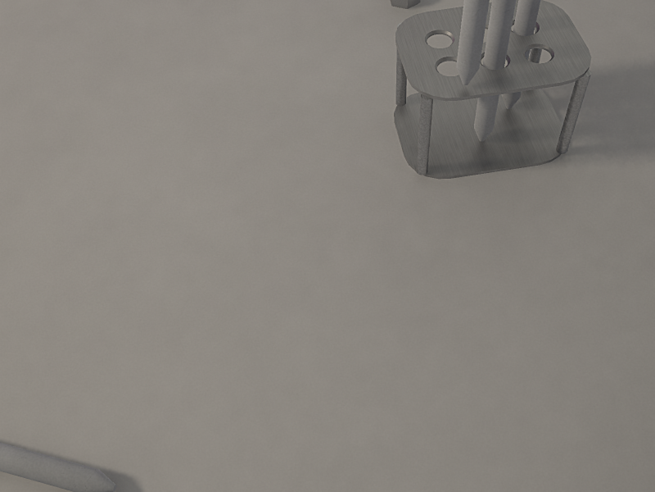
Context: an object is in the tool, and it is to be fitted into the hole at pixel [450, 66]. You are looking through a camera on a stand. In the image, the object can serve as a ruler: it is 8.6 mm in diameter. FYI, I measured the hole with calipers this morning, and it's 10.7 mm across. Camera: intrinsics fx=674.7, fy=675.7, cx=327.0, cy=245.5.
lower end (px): (465, 83)
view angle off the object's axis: 54 deg
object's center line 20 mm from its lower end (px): (471, 38)
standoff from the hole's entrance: 2 mm
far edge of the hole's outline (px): (451, 57)

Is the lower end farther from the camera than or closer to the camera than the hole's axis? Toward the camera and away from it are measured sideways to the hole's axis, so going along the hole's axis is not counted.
closer

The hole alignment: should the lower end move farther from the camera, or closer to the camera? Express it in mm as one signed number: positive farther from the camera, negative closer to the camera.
12
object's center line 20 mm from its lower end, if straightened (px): (470, 40)

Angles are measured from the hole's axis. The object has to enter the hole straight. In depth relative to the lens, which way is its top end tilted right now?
Away from the lens

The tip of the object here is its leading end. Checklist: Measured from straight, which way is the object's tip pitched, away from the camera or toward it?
The tip is pitched 4° toward the camera.
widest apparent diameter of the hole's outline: 27 px
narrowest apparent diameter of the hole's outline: 17 px
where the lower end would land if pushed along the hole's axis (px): (464, 87)
